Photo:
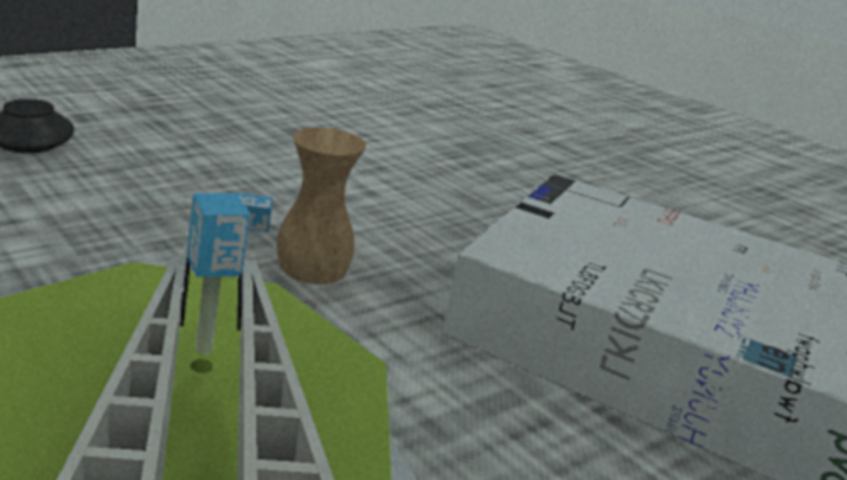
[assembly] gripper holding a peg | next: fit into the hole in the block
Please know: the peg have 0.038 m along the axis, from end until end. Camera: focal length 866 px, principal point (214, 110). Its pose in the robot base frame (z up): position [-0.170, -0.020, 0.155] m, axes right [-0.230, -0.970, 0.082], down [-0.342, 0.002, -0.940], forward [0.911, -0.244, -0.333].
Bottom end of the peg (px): (203, 353)
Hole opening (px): (201, 366)
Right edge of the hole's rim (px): (213, 367)
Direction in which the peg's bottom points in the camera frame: [-0.11, 0.95, 0.30]
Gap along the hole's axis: 5.0 mm
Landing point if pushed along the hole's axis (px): (201, 371)
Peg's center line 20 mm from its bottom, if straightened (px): (210, 277)
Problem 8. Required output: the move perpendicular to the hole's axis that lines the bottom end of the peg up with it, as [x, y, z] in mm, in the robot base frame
[2.0, -0.5, 0.0]
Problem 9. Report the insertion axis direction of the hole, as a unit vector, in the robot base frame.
[0.00, 0.00, -1.00]
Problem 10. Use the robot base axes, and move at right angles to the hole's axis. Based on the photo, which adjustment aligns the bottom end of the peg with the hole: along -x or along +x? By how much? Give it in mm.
2.0 mm +x
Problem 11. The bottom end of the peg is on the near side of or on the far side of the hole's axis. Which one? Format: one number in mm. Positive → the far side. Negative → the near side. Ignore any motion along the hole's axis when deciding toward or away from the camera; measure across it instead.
-2.0
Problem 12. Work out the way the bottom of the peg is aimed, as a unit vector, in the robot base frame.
[-0.02, 0.03, -1.00]
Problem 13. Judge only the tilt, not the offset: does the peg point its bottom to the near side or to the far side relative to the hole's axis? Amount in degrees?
2° to the near side
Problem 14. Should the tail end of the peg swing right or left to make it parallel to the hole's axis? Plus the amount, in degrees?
1° left
